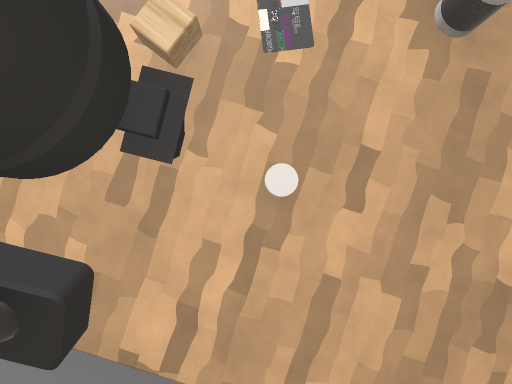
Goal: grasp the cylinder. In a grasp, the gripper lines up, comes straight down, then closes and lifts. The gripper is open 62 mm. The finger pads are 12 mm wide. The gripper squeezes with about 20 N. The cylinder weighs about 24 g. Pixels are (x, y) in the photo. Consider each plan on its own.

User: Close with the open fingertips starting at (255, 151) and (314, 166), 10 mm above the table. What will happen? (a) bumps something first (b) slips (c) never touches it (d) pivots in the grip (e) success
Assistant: b

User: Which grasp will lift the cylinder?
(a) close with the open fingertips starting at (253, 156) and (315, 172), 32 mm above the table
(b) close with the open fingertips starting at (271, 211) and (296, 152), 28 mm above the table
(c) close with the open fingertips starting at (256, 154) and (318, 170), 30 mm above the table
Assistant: (b)

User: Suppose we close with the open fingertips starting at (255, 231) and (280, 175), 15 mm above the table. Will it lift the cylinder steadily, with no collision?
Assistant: No
